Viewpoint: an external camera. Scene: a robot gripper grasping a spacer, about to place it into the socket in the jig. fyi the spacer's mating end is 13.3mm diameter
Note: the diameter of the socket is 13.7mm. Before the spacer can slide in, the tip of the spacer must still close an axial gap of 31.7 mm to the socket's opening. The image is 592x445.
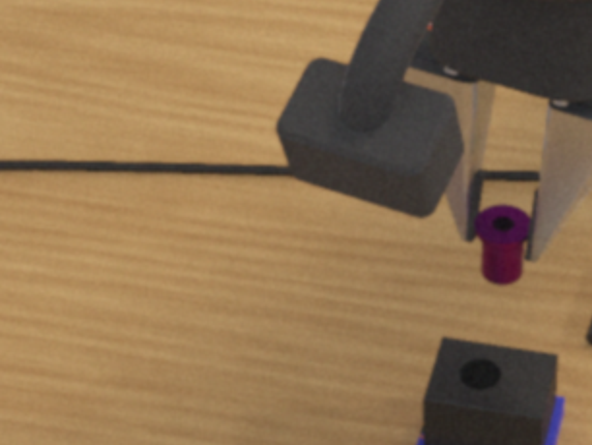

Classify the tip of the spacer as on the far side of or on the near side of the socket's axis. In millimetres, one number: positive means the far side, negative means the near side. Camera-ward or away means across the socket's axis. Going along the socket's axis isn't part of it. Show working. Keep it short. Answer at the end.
Lower end at [502, 270], socket at [480, 374]
Gap along the axis ≈ 31.7 mm
Pushed straight in, it lands at [500, 340]
Its miss has a component of 33.9 px to the far side
Scale that way ≈ 2.23 px/mm
Offset = 33.9 / 2.23 = 15.2 mm
Answer: 15.2

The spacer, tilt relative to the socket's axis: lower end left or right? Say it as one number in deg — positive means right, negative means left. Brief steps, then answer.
Lower end at [502, 270]
20 mm back along its center line: [503, 224]
If it were straight, that would be at [503, 224]
The difference has a component of 0.2 px right
At about 3.23 px/mm, that's 0.2 / 3.23 = 0.1 mm
Its tail end leans asin(0.1 / 20) = 0° that way
Answer: 0

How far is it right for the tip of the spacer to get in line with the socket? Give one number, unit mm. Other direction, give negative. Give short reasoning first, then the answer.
Lower end at [502, 270], socket at [480, 374]
Gap along the axis ≈ 31.7 mm
Pushed straight in, it lands at [500, 340]
Its miss has a component of 19.3 px right
Scale that way ≈ 3.08 px/mm
Offset = 19.3 / 3.08 = 6.3 mm
Answer: -6.3
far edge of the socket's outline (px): [480, 358]
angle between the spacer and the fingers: 15°
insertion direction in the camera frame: [-0.01, 0.68, 0.73]
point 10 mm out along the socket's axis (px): [480, 352]
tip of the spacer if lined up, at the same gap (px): [481, 304]
